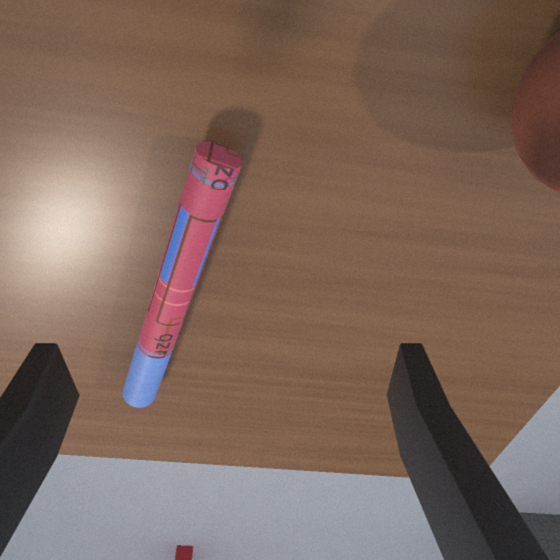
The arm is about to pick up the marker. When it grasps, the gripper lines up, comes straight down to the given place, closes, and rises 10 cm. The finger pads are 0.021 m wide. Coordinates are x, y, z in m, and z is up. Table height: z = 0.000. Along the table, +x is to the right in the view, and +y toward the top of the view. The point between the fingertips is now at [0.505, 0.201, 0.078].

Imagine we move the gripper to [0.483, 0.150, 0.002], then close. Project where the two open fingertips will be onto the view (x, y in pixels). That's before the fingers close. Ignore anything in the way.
[109, 308] and [294, 308]

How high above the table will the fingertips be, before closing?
0.002 m

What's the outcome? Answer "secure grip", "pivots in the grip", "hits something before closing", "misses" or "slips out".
secure grip

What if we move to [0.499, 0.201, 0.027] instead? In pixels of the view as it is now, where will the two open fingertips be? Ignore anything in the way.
[101, 249] and [347, 250]

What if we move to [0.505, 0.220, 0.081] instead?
[39, 329] and [408, 329]

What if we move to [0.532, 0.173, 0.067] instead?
[195, 400] and [460, 399]

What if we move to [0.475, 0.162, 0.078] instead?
[7, 452] and [276, 451]

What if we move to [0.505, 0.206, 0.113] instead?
[4, 500] and [430, 498]
